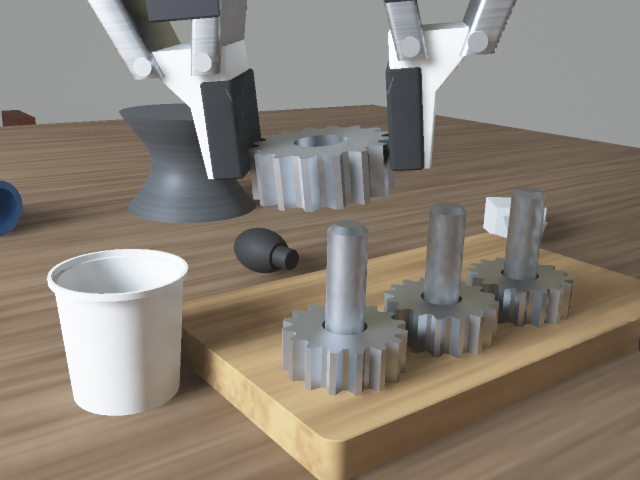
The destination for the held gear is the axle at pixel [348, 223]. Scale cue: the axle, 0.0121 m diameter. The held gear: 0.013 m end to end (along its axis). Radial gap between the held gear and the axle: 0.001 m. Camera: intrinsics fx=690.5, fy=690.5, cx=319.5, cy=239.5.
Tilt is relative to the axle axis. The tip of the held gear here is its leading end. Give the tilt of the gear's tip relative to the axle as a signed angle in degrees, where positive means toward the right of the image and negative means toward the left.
+6°

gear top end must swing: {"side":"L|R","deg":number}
{"side":"R","deg":6}

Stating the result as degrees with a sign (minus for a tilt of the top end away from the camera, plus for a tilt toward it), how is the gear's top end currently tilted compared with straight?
+3°

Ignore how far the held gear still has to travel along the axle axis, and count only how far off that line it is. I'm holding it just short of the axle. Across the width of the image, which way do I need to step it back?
To the right.

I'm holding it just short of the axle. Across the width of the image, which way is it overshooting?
To the left.

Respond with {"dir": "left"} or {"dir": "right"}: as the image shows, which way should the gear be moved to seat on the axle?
{"dir": "right"}

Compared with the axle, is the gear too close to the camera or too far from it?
Too close

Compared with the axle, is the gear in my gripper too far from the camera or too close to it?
It's too close to the camera.
